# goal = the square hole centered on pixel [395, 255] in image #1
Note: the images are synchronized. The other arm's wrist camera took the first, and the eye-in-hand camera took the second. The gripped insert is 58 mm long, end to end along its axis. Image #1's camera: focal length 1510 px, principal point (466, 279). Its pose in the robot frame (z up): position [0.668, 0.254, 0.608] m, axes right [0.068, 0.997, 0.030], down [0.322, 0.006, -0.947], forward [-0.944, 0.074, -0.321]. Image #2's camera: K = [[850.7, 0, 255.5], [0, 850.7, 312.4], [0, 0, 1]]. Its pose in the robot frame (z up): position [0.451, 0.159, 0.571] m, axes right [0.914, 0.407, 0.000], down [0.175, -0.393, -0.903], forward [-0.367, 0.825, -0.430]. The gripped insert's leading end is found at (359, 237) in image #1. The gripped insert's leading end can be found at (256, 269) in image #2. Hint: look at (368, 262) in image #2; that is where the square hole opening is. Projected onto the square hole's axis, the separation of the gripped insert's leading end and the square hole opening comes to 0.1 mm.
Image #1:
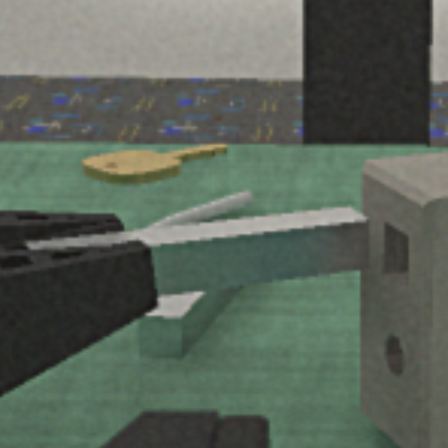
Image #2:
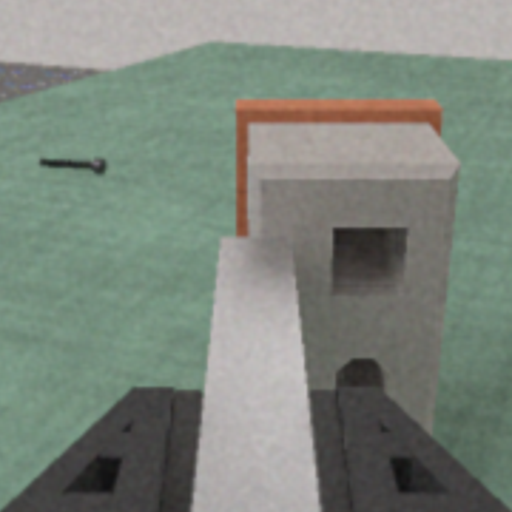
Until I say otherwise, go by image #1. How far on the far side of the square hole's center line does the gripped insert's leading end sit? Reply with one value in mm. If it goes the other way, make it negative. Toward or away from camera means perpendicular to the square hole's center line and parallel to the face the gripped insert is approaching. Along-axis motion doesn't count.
14.6
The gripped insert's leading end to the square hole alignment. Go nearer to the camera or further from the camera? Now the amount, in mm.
nearer, 14.6 mm
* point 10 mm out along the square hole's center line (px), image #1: (342, 262)
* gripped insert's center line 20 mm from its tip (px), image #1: (253, 250)
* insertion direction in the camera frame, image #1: [0.88, -0.13, 0.45]
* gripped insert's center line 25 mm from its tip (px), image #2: (256, 359)
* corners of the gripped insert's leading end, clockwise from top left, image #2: (221, 237), (290, 237), (289, 300), (222, 300)
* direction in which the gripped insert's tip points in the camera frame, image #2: [0.00, -0.43, 0.90]
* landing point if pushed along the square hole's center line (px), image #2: (256, 269)
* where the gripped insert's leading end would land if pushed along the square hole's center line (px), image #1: (359, 237)
